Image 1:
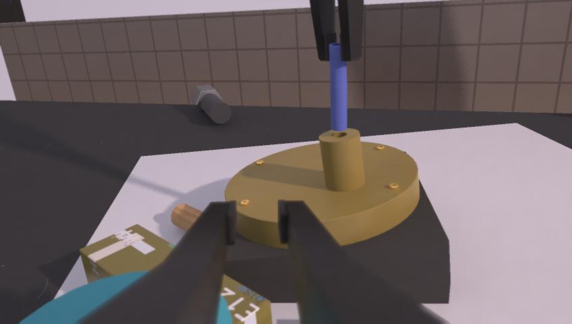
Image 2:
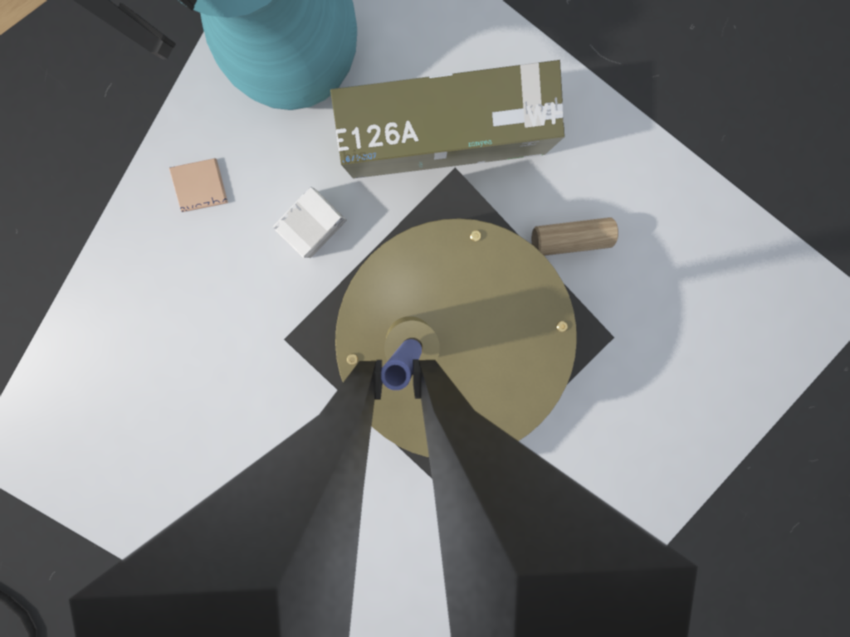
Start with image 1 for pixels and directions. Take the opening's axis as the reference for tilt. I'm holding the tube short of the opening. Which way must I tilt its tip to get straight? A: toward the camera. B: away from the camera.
A
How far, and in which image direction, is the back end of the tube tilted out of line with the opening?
5.8° to the right
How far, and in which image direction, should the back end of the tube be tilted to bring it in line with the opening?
5.8° to the left
